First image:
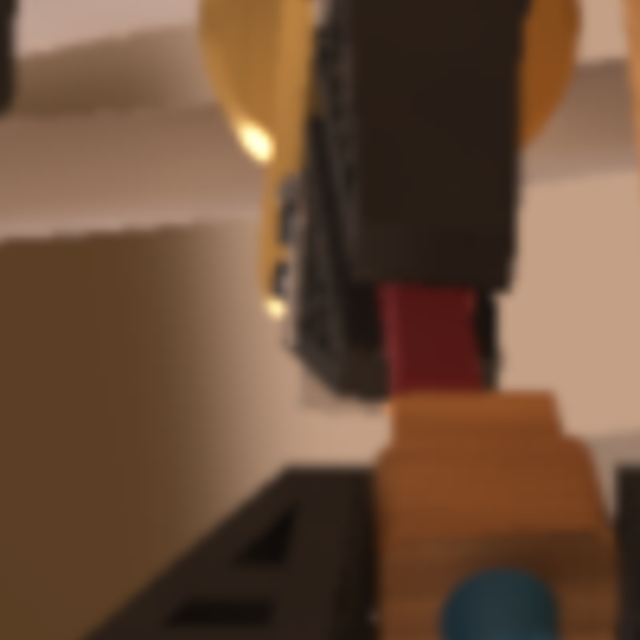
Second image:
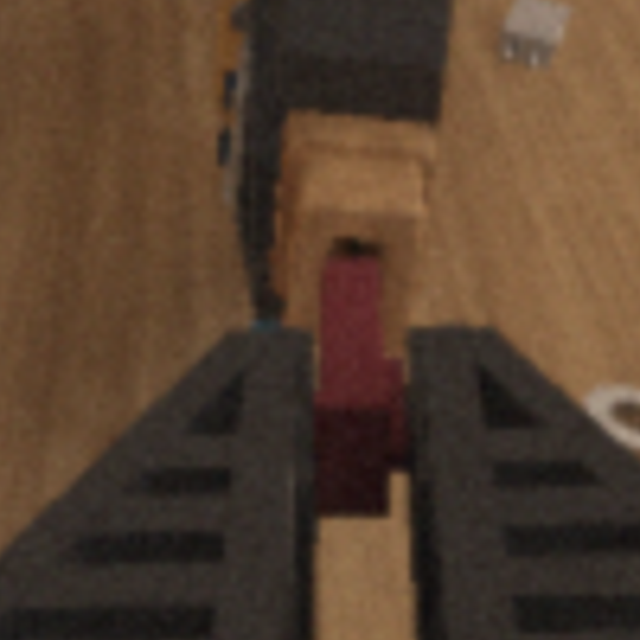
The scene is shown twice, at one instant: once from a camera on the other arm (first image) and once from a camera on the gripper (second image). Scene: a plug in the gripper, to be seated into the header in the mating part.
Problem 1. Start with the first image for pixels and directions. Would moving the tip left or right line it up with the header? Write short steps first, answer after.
Tip at (437, 401), header at (472, 451)
Gap along the axis ≈ 7.8 mm
Pushed straight in, it lands at (443, 445)
Its miss has a component of 27.7 px left
Scale that way ≈ 12.77 px/mm
Offset = 27.7 / 12.77 = 2.2 mm
So: right
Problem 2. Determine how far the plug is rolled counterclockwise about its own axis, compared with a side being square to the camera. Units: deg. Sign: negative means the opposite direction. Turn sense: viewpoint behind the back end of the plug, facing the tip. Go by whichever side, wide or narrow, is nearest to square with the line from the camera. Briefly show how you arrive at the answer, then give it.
Across its tip, its midline runs from (395, 397) to (479, 404)
Square to the camera, that would run from (395, 406) to (479, 395)
So it's rolled about 13° counterclockwise
So: 13
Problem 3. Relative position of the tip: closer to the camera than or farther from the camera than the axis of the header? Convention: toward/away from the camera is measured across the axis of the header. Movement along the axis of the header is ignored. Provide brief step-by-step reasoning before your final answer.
The first image: tip at (437, 401), header at (472, 451)
The second image: tip at (351, 297), header at (354, 279)
Let g be the gap along the axis, d the offset away from the first image's camera, and s the offset to the right in the first image
s ≈ -2.2 mm
In the first image it looks 4.5 mm out along the axis: 0.47 g - 0.88 d - 0.01 s = 4.5
In the second image it looks 1.4 mm out along the axis: 0.45 g + 0.22 d + 0.87 s = 1.4
Solving: g = 7.8 mm, d = -0.9 mm
So: closer
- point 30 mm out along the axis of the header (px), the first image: (448, 301)
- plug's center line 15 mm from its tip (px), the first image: (428, 327)
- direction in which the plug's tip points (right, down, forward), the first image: [0.10, 0.30, -0.95]
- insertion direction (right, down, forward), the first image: [0.10, 0.30, -0.95]
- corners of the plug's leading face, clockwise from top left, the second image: (321, 257), (379, 256), (380, 337), (323, 338)
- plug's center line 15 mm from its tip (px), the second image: (352, 396)
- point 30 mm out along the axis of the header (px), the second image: (358, 481)
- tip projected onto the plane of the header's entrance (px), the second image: (350, 253)
